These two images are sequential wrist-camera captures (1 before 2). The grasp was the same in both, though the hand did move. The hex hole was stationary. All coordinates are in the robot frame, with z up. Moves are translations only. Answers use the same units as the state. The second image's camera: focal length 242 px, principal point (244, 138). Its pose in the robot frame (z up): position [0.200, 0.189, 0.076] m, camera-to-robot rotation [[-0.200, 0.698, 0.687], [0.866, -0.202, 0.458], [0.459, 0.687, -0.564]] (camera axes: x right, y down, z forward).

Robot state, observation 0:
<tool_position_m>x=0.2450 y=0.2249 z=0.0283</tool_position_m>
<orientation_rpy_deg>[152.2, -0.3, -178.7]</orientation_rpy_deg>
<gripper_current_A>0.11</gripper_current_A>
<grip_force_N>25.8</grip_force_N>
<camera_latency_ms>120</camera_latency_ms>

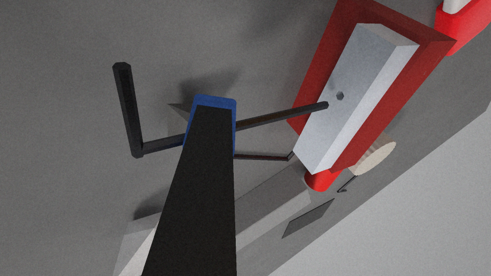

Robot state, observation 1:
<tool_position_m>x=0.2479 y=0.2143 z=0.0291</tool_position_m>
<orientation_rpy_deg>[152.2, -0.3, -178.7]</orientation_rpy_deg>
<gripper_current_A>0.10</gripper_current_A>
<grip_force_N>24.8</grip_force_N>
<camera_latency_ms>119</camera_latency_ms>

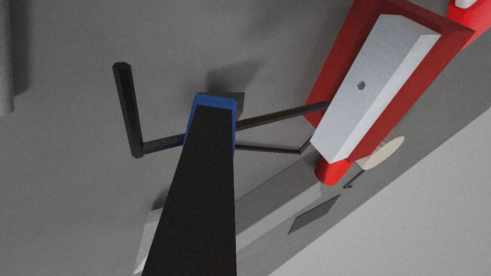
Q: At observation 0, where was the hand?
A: x=0.2450 y=0.2249 z=0.0283
